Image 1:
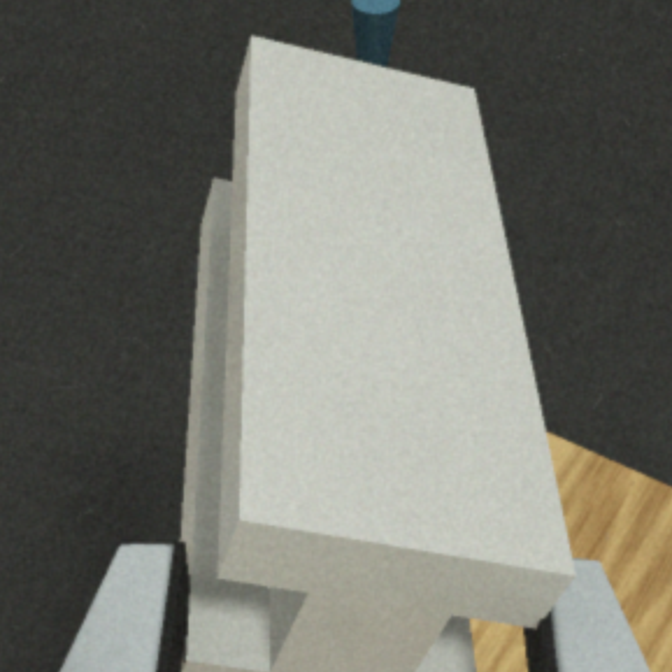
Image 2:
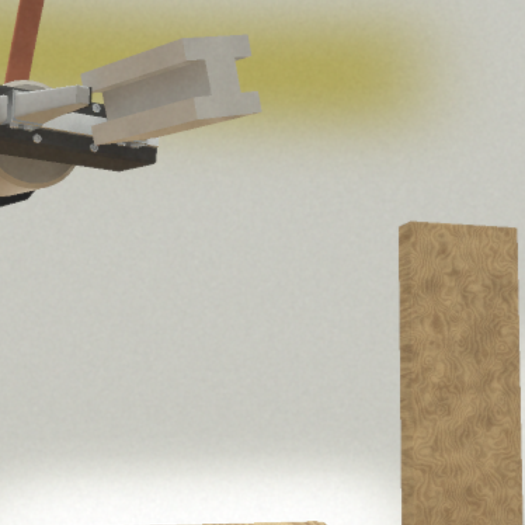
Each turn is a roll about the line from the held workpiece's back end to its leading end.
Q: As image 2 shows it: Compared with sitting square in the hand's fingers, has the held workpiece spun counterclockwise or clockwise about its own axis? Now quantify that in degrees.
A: counterclockwise, 16°

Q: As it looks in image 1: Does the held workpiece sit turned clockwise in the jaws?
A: yes

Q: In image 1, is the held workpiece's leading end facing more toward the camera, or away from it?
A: away

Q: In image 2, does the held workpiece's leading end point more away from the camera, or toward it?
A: toward
